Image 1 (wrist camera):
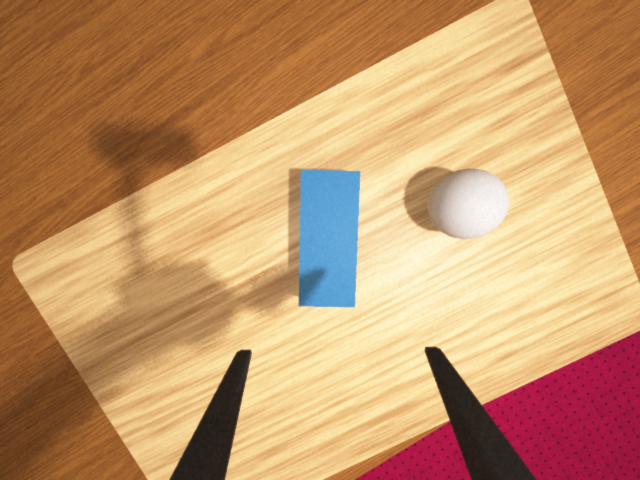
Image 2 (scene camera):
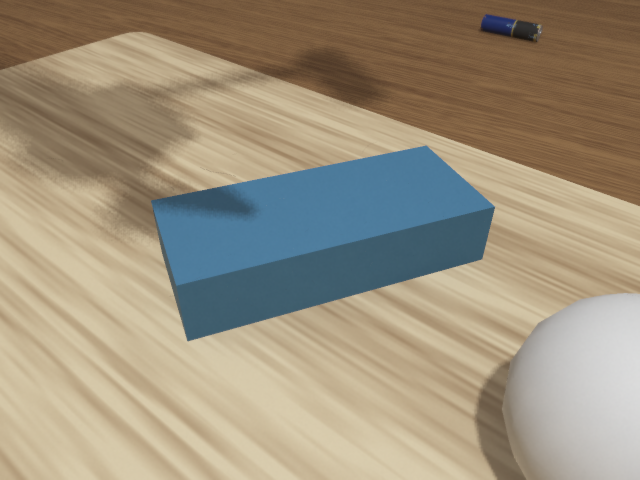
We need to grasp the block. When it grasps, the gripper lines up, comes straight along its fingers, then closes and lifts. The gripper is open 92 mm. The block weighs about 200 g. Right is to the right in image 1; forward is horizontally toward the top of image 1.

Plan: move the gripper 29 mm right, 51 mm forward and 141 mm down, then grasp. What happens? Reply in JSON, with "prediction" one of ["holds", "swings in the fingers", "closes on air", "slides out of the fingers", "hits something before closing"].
{"prediction": "hits something before closing"}

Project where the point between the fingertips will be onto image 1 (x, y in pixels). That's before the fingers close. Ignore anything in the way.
[355, 234]
